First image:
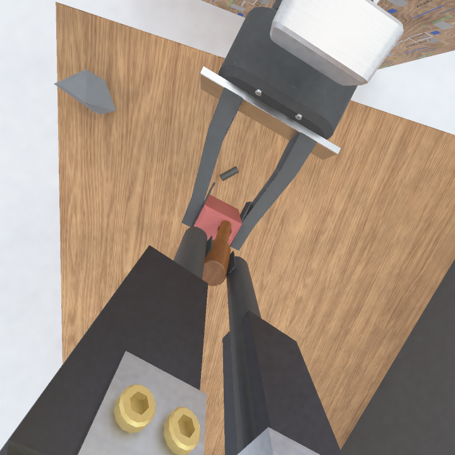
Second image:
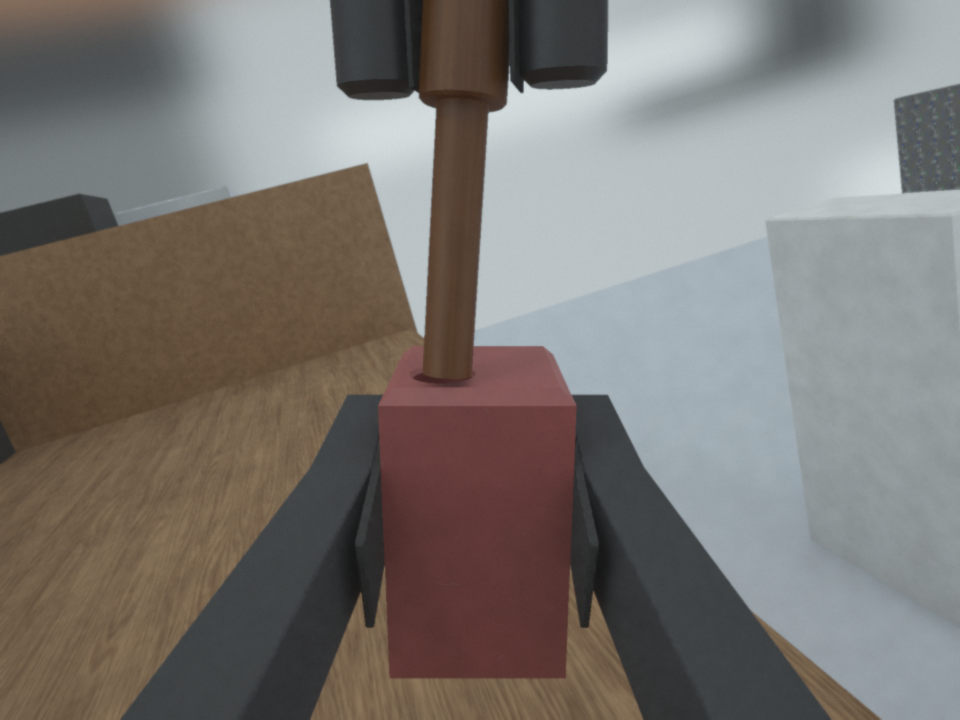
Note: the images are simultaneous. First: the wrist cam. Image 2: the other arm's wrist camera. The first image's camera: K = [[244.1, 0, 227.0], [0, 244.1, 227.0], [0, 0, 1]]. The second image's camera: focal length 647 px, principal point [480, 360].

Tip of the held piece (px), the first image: [225, 225]
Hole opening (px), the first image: [224, 230]
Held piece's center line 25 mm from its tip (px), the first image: [222, 238]
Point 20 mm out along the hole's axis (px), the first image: [224, 240]
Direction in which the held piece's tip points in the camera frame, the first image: [0.09, -0.33, 0.94]
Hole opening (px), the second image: [442, 373]
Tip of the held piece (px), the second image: [447, 373]
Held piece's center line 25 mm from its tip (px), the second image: [456, 216]
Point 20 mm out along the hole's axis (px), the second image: [440, 254]
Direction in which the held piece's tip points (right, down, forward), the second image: [-0.06, 0.98, 0.17]
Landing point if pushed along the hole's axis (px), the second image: [447, 381]
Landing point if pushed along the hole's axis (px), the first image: [225, 225]
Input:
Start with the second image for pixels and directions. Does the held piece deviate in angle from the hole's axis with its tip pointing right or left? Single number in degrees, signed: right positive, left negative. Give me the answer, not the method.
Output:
-4
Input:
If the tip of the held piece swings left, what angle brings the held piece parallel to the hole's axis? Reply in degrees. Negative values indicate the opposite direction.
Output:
-4
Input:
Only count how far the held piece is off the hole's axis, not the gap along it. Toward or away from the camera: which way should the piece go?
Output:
Away from the camera
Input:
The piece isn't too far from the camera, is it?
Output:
No, it isn't.
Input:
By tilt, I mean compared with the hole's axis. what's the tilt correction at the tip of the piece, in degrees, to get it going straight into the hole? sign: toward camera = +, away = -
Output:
-5°
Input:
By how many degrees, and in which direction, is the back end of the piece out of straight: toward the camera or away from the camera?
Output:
5°, away from the camera
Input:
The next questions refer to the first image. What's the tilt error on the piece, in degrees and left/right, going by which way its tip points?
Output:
6° right
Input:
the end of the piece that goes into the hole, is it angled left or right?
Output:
right
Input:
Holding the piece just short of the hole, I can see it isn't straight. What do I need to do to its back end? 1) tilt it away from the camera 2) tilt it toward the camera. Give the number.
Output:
2
